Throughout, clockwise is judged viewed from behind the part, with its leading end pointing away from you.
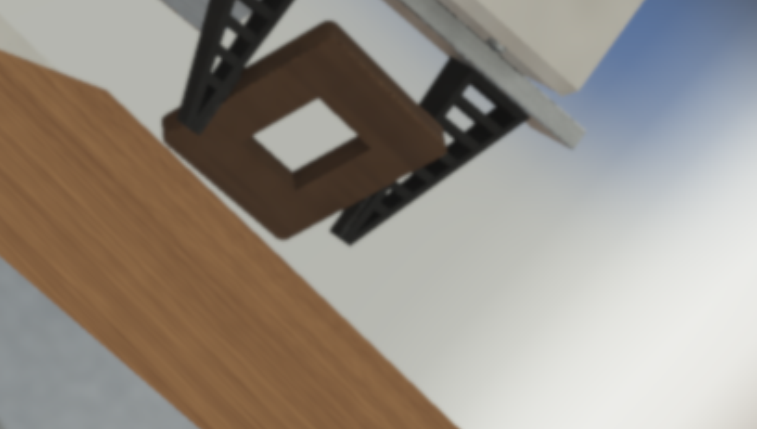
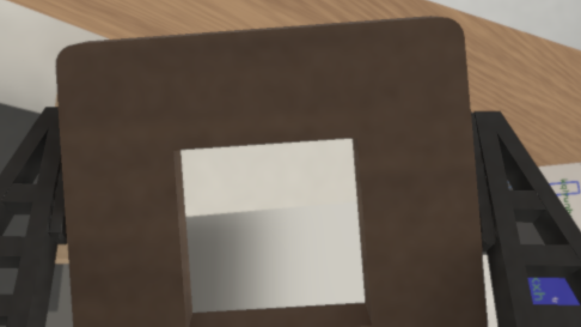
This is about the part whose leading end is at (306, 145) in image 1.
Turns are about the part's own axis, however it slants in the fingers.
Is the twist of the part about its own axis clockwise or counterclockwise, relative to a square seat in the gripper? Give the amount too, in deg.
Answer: Counterclockwise, 5°
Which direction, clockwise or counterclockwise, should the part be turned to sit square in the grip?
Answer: Clockwise
